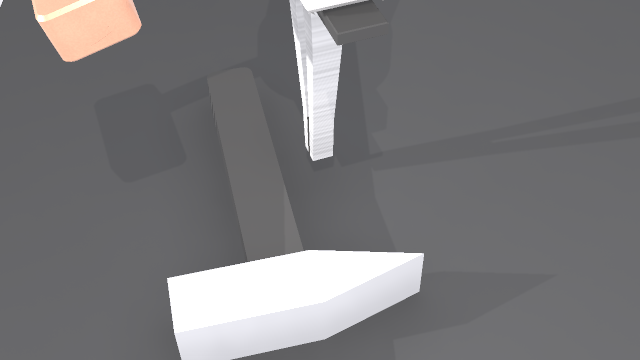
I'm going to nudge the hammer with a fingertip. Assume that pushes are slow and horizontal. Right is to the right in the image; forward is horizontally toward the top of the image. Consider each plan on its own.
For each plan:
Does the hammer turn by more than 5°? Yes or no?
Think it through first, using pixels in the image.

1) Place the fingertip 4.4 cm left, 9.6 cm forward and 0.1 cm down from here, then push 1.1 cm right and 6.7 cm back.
Center of mass: [274, 290]
Path: [249, 46] to [261, 116]
Looking along the push, its line passes 0.8 cm left of the center of mass.
The fingertip meets that side 41° from head-on, so it slides along it, and the force ends up near the center of mass.
Answer: No

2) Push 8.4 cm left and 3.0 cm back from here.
Center of mass: [274, 290]
Path: [319, 150] to [156, 193]
Looking along the push, its line passes 7.9 cm right of the center of mass.
Pushing on the right turns it counterclockwise.
Answer: Yes
